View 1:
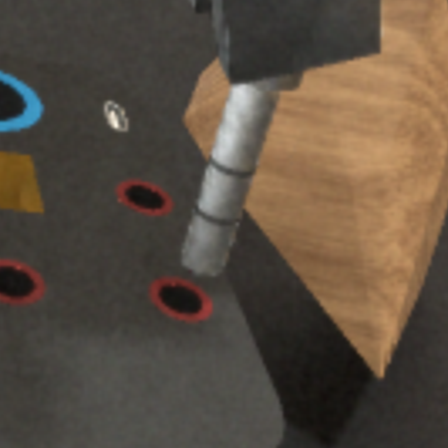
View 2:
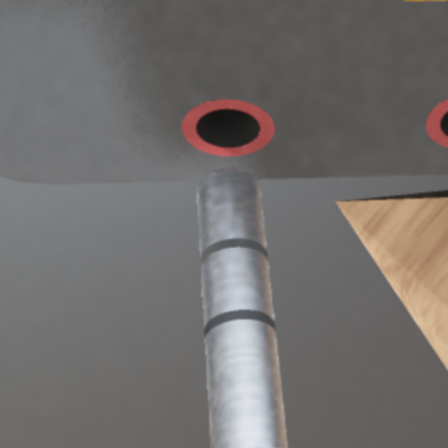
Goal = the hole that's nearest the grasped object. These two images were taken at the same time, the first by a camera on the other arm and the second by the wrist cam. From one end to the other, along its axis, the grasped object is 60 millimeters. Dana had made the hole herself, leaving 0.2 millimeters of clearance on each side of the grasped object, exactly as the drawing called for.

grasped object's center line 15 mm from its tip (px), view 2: (238, 313)
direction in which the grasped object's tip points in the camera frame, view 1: [-0.21, 0.85, 0.48]
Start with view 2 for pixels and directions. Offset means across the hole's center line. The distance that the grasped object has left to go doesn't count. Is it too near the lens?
No
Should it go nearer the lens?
Yes
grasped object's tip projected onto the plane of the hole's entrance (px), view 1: (187, 299)
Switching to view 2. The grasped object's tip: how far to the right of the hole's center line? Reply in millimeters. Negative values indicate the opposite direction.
0
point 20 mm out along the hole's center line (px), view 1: (227, 186)
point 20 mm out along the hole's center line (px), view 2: (222, 303)
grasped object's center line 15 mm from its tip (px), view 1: (229, 175)
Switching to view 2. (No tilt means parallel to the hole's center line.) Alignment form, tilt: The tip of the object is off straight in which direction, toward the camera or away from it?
The tip is off straight by 3° away from the camera.
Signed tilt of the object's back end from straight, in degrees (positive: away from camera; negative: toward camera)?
-3°
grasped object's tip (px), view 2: (227, 181)
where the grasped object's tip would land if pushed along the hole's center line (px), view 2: (229, 134)
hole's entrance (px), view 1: (180, 299)
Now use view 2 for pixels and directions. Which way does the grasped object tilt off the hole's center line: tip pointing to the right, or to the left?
left
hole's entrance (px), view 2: (228, 128)
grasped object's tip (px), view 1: (200, 268)
